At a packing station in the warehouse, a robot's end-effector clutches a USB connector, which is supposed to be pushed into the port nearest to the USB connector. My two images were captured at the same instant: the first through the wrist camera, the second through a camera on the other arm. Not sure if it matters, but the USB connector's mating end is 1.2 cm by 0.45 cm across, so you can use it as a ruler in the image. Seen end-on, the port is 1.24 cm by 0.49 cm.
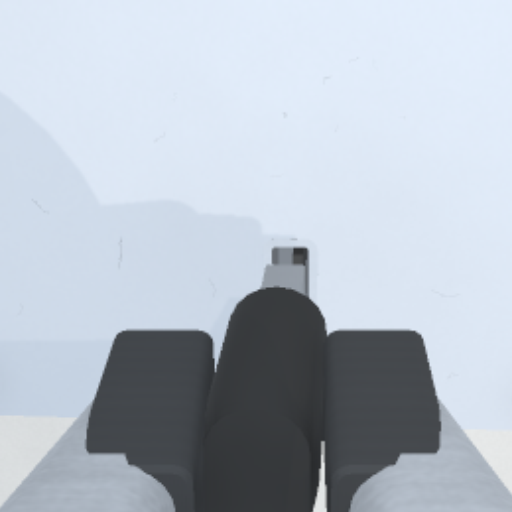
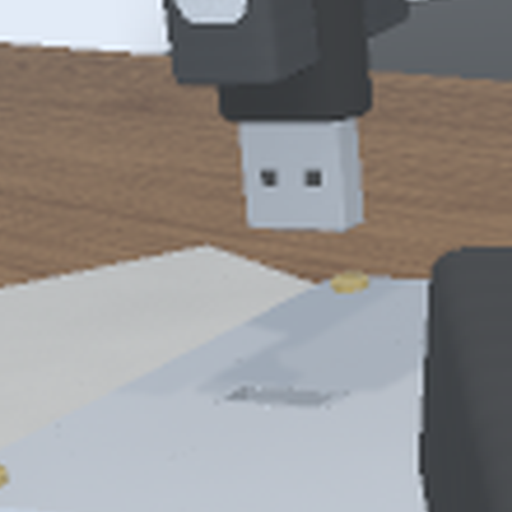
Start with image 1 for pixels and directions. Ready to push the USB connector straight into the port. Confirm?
No. Move the USB connector 5.9 mm away from the camera. Then slide it straight in.
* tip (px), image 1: (285, 312)
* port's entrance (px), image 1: (290, 290)
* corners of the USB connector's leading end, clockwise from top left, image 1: (265, 263), (305, 264), (305, 359), (267, 358)
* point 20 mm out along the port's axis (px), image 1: (280, 358)
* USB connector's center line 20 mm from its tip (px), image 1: (272, 395)
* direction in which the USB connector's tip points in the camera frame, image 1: [0.06, -0.46, 0.88]
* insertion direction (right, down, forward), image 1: [0.06, -0.47, 0.88]
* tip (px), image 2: (306, 225)
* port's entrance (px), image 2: (280, 396)
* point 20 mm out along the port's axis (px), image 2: (262, 220)
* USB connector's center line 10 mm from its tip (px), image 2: (298, 133)
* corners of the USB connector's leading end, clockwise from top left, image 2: (247, 228), (268, 219), (365, 222), (345, 232)
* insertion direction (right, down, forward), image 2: [0.11, 0.96, 0.26]
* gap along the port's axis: 19.7 mm
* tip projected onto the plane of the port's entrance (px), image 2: (323, 401)
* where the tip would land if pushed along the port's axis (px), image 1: (295, 249)
